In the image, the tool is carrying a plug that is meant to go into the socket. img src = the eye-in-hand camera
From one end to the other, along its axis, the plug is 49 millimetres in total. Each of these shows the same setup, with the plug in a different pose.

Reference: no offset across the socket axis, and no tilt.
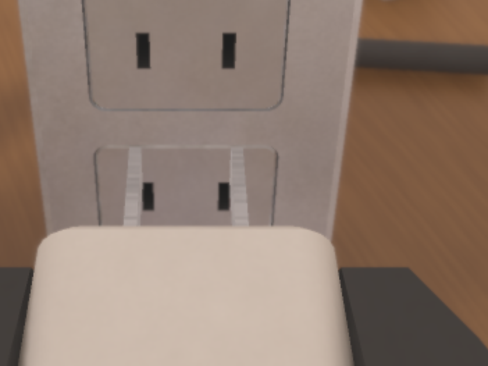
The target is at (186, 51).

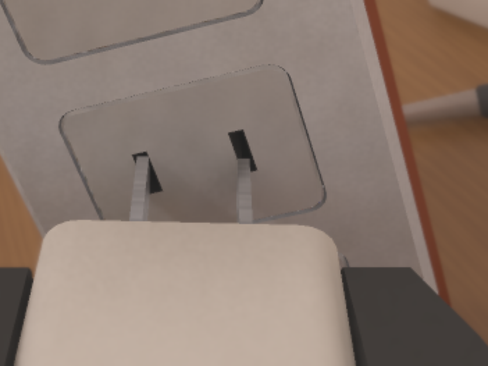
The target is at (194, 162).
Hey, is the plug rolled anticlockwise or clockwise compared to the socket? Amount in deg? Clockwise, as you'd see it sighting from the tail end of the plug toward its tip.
Clockwise, 17°

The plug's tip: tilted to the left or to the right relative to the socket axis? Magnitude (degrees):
0°

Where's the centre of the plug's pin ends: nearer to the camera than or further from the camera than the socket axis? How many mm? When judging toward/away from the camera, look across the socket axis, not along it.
Further, 1.9 mm
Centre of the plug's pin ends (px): (193, 174)

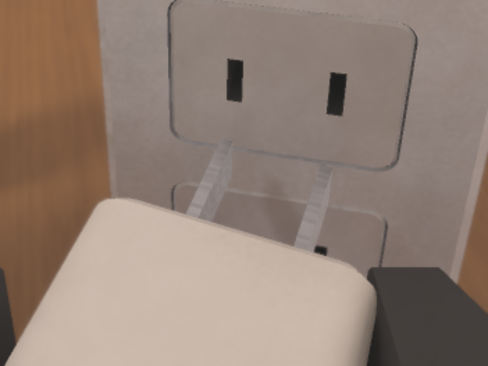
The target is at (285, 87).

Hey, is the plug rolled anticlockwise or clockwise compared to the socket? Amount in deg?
0°

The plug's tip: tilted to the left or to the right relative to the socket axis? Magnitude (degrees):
Right, 8°

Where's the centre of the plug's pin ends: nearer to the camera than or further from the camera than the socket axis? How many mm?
Further, 9.1 mm
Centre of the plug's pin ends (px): (275, 168)

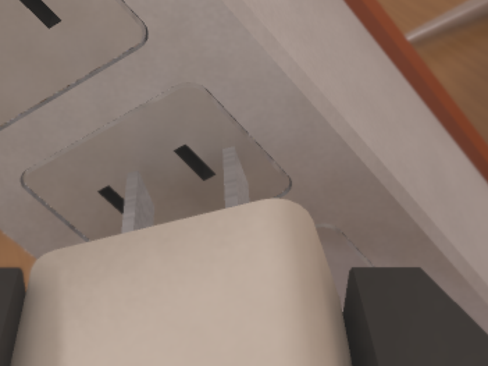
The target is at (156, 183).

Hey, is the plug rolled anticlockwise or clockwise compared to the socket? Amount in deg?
Clockwise, 18°

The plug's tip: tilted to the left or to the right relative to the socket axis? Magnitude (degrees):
0°

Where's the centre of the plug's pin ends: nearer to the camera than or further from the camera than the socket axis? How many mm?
Nearer, 3.7 mm
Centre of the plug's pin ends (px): (187, 176)

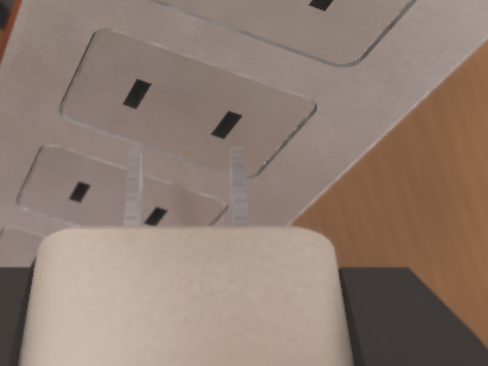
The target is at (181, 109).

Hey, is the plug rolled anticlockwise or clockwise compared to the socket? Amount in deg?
Anticlockwise, 21°

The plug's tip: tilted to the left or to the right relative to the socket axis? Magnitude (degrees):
Left, 8°

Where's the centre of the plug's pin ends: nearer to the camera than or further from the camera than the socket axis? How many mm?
Further, 0.8 mm
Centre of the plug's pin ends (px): (186, 162)

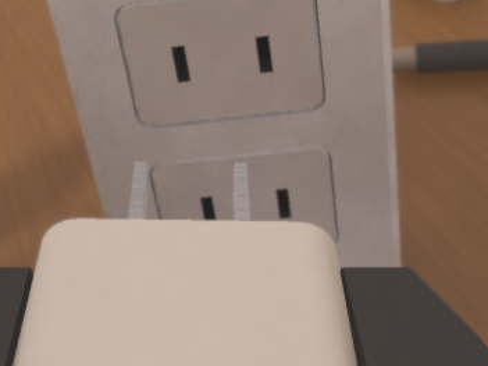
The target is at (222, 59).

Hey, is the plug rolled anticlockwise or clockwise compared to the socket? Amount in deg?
Clockwise, 8°

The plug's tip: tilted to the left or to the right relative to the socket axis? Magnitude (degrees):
Right, 1°

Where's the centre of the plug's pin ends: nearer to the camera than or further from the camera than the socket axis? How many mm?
Further, 1.2 mm
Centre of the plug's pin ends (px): (190, 180)

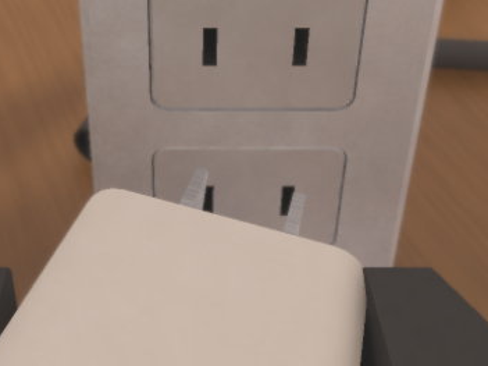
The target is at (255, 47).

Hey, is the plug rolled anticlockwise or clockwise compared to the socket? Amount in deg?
Clockwise, 5°

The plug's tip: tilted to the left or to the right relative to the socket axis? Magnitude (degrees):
Right, 13°

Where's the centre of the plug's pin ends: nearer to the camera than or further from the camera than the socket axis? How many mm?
Further, 10.4 mm
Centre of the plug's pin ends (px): (247, 200)

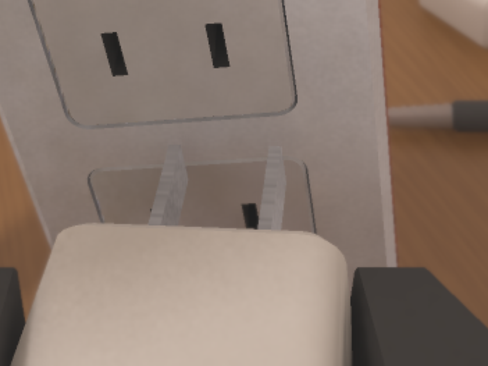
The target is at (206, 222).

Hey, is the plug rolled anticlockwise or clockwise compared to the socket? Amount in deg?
Clockwise, 1°

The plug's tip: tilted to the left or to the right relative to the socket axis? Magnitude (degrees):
Right, 6°

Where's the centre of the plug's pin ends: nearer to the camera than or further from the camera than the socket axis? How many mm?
Nearer, 15.7 mm
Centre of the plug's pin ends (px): (228, 161)
